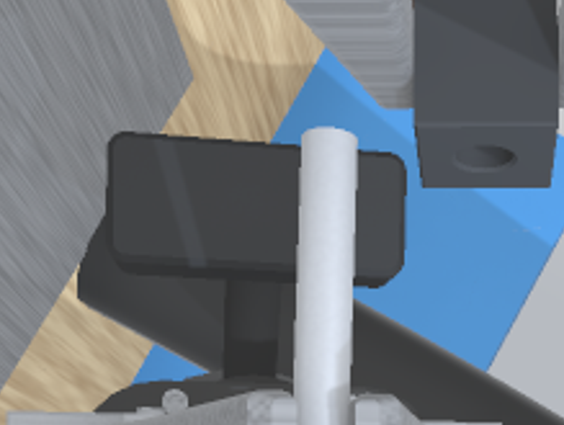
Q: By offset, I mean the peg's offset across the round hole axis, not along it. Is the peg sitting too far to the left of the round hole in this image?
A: Yes
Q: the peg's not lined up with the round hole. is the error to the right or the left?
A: to the left
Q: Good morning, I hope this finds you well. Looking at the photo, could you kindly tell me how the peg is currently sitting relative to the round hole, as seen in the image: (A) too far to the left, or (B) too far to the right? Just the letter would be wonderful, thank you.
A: A
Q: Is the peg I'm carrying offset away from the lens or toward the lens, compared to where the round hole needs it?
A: It's offset toward the lens.
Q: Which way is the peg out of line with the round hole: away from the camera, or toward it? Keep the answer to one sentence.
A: It is out of line toward the camera.
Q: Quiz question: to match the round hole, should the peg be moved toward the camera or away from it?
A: Away from it
